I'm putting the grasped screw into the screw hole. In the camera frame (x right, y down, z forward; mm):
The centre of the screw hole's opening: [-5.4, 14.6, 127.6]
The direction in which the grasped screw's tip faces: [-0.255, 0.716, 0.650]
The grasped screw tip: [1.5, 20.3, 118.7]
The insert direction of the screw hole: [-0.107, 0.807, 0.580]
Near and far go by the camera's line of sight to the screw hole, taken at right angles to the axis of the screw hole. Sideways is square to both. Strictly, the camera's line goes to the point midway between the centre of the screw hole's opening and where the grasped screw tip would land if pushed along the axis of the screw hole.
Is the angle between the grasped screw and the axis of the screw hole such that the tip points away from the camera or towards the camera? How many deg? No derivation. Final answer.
Away, 6°
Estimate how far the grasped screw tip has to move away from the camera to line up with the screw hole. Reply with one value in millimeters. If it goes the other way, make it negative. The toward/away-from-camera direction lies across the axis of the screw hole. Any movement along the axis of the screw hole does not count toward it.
9.9
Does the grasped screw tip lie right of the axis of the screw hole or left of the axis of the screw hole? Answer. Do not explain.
Right
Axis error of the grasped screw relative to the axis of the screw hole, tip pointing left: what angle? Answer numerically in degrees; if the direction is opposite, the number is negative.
9
